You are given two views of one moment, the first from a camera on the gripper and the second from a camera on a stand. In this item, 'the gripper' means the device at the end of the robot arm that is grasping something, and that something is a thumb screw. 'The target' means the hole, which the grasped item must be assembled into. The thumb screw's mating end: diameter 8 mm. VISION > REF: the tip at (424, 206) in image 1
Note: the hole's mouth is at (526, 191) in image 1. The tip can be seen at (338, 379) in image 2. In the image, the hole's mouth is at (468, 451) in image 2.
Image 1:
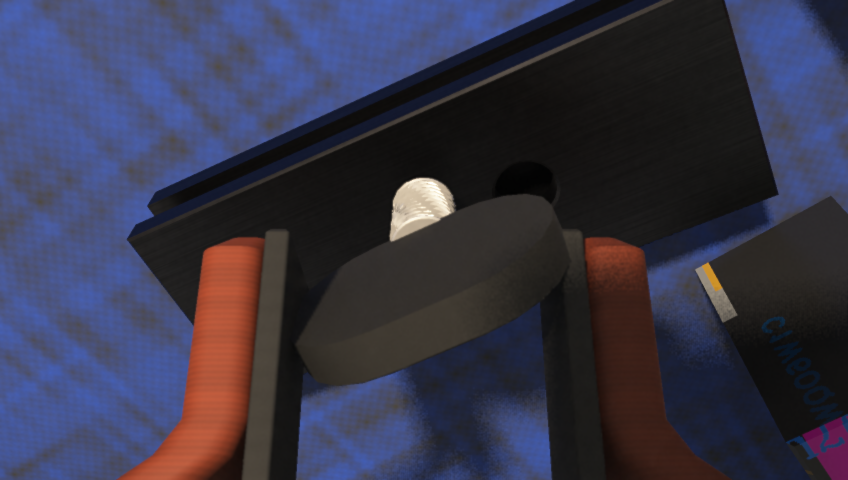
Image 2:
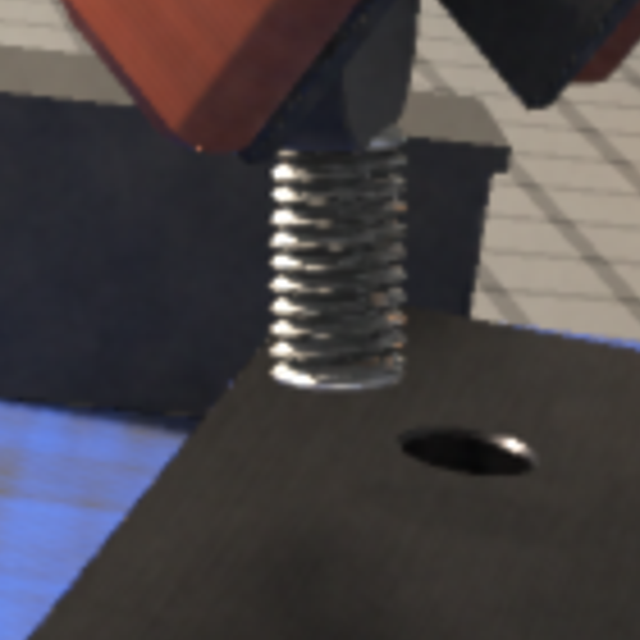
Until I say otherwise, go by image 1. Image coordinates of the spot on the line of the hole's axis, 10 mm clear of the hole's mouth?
(534, 228)

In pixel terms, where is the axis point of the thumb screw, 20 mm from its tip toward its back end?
(425, 270)

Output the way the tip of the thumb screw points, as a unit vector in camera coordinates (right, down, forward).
[-0.01, -0.37, 0.93]

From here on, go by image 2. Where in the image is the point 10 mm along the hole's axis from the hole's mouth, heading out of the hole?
(492, 295)

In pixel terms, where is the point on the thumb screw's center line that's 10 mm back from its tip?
(339, 207)

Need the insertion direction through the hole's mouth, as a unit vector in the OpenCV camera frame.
[-0.13, 0.89, 0.44]

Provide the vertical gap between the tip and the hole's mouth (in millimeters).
6.6 mm

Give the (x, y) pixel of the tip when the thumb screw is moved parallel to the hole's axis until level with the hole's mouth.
(323, 484)

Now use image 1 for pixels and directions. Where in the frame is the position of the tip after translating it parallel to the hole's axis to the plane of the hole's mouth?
(424, 182)

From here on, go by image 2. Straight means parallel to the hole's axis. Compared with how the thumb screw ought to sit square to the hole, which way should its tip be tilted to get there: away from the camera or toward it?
Away from the camera

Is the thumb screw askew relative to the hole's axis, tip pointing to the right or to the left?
right

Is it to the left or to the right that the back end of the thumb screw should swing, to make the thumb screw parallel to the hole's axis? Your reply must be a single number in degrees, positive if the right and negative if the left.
8

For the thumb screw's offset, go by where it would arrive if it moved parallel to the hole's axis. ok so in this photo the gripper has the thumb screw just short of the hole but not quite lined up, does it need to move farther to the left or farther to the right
farther to the right

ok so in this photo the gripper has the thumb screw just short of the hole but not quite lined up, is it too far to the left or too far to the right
too far to the left

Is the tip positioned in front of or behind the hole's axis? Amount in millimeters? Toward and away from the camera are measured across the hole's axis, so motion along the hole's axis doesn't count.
in front, 10.8 mm

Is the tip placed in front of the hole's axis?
yes
